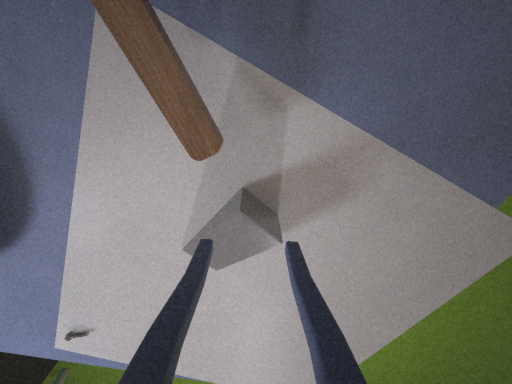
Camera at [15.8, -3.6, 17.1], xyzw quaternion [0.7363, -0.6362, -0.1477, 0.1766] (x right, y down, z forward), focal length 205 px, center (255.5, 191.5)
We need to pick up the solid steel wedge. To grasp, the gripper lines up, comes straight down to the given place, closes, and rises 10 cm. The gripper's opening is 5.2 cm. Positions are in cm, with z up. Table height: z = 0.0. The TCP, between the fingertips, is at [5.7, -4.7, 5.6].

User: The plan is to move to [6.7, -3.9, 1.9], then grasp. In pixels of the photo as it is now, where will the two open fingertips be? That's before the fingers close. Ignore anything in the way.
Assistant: [212, 205] and [273, 207]

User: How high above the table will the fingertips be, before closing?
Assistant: 1.9 cm

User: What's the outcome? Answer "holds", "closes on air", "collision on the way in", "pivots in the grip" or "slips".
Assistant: slips

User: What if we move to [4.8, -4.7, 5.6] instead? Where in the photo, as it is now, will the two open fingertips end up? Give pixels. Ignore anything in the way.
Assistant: [212, 254] and [282, 256]

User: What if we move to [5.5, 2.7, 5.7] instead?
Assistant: [105, 237] and [181, 239]

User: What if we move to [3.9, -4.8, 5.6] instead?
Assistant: [214, 264] and [282, 266]

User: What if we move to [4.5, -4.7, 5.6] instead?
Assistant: [212, 257] and [281, 259]
